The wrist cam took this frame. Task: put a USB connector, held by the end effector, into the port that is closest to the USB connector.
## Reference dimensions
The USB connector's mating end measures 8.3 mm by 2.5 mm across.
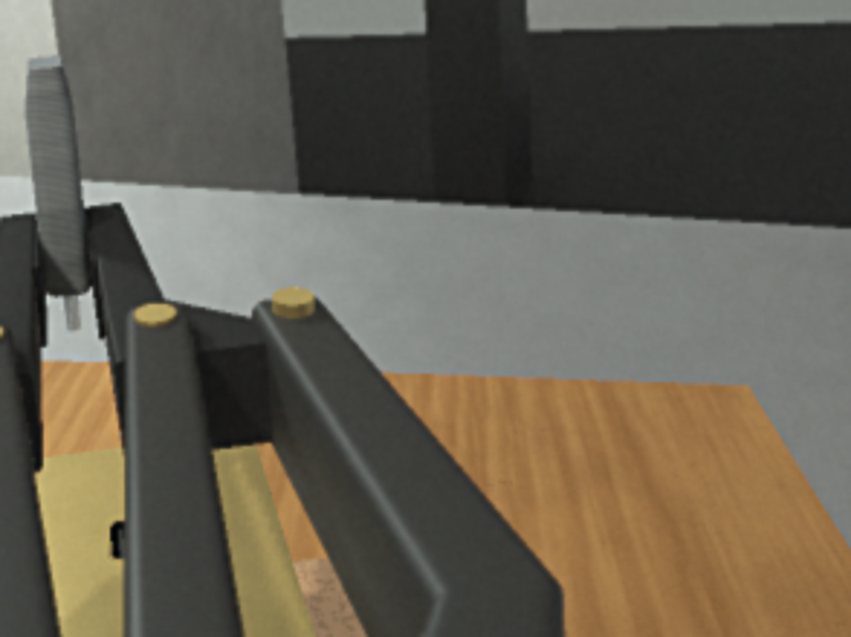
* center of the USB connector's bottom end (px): [72, 320]
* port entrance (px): [120, 539]
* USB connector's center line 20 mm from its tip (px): [59, 198]
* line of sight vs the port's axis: 52 degrees
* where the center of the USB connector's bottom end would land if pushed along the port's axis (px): [104, 533]
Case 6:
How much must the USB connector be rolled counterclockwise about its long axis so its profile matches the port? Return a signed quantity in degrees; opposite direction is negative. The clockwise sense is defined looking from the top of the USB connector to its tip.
-3
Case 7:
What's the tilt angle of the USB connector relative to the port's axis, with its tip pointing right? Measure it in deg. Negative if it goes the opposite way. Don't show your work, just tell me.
-2
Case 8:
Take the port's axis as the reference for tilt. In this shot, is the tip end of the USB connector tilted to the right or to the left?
It's tilted to the left.
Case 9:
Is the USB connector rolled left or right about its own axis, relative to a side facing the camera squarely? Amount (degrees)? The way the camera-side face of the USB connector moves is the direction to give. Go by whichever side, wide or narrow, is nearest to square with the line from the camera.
1 degree left
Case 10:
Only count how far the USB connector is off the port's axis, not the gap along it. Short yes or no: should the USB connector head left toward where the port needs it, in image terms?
No
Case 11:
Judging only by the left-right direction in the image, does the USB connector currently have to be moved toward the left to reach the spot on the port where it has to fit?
No
